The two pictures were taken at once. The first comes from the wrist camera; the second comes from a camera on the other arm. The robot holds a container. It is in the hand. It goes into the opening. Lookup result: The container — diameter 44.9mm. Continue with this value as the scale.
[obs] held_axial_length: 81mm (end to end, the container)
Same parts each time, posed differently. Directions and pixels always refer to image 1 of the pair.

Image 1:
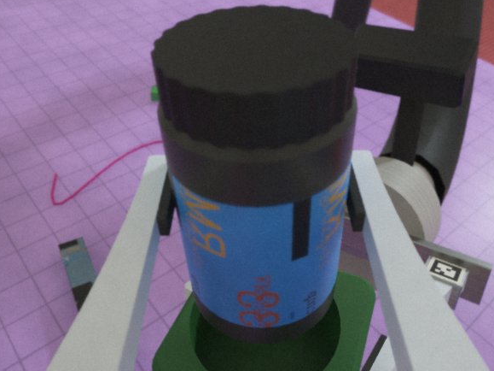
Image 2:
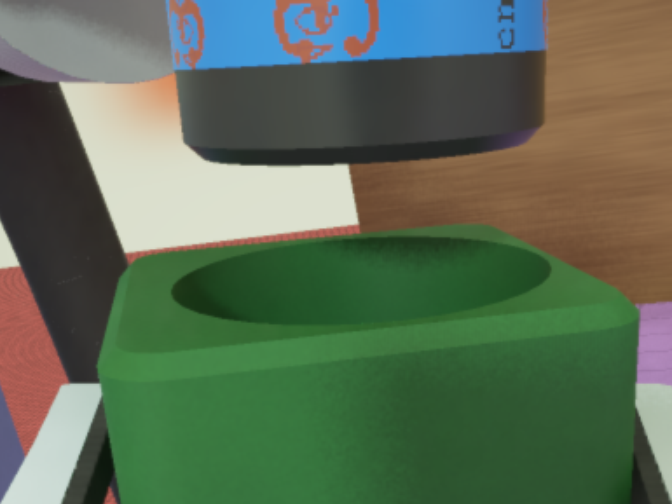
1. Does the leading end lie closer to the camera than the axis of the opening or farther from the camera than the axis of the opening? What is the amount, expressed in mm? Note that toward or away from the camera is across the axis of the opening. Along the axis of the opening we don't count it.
Farther, 2.6 mm
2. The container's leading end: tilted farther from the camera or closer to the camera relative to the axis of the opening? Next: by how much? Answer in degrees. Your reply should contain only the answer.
0°

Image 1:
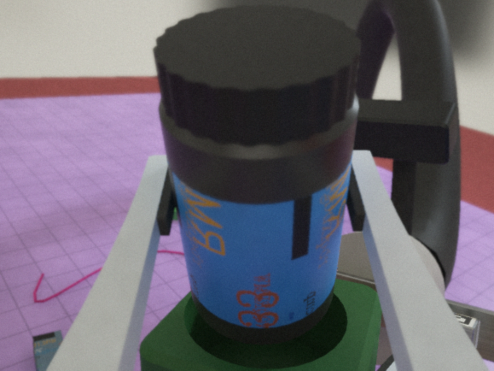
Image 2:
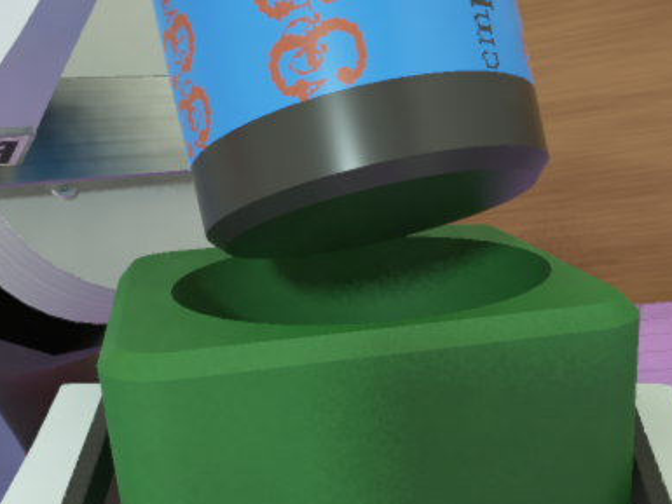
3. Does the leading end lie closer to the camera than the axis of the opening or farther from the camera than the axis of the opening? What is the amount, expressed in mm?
Farther, 3.9 mm
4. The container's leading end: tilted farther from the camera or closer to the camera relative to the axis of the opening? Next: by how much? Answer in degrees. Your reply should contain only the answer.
Farther, 21°

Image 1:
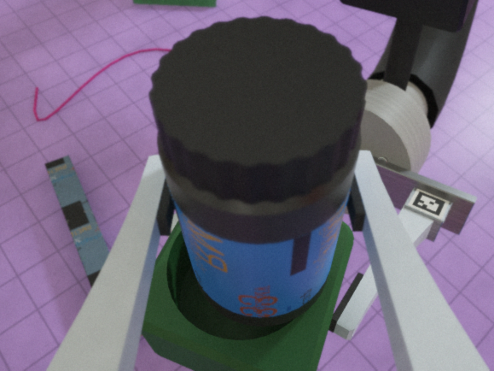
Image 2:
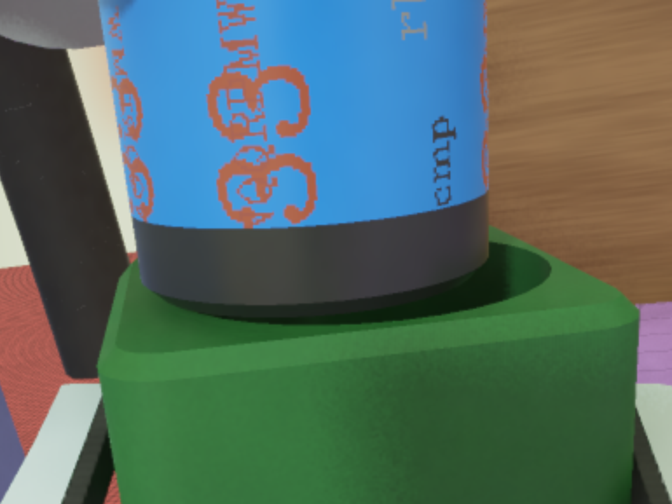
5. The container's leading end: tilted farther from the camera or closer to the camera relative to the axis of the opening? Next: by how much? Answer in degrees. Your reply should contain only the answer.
0°

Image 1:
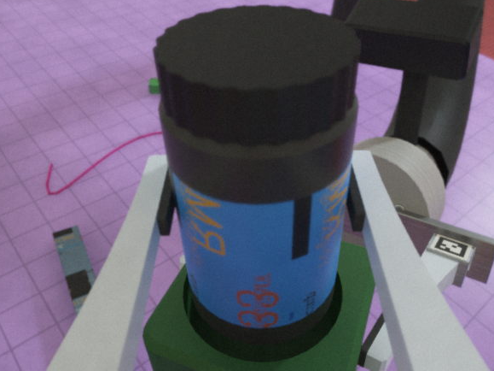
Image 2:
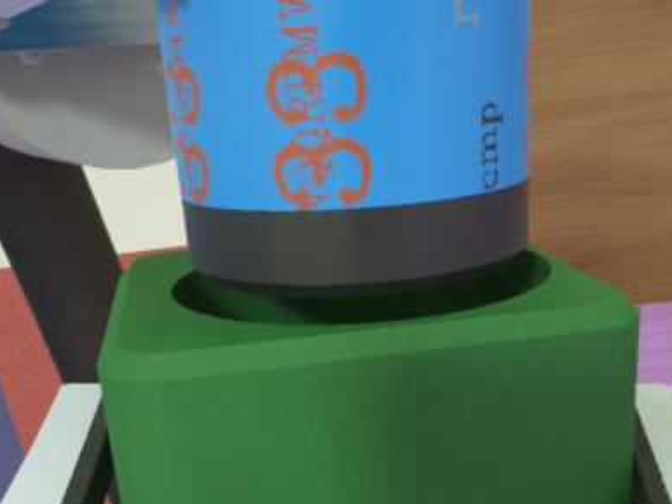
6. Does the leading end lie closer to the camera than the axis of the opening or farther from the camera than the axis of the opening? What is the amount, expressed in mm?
0.0 mm
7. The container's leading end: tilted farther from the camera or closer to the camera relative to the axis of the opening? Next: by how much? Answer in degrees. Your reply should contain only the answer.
0°

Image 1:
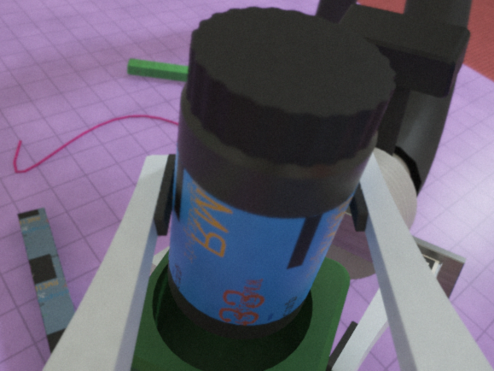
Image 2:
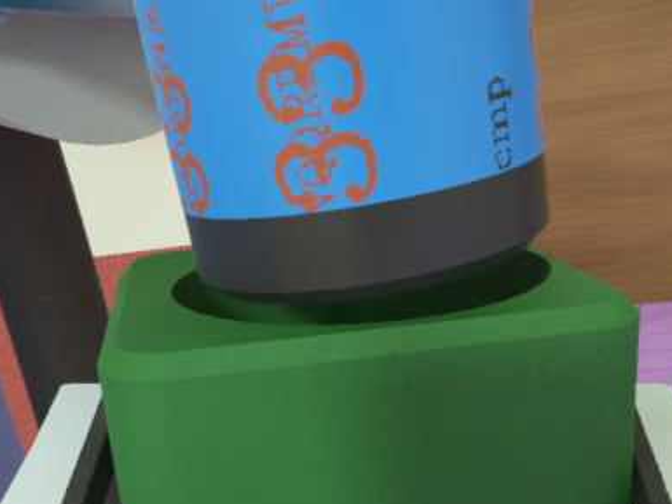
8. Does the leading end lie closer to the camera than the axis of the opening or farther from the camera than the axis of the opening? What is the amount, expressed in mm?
Farther, 5.5 mm
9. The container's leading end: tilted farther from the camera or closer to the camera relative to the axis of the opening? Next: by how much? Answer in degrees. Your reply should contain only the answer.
Farther, 2°

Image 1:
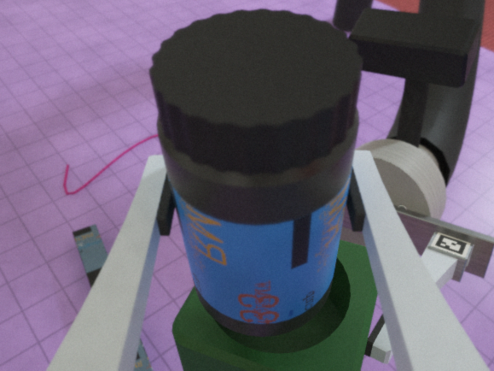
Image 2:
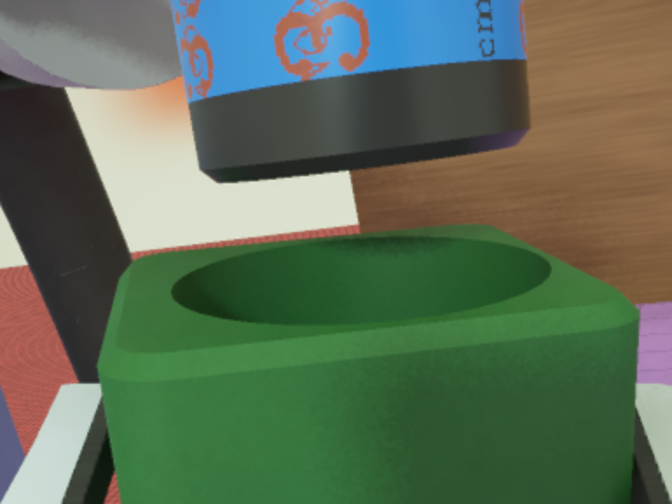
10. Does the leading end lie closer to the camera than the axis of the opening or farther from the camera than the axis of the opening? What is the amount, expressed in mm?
Closer, 4.8 mm
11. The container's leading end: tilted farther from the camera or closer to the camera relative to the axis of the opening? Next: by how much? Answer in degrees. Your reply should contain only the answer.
Farther, 6°
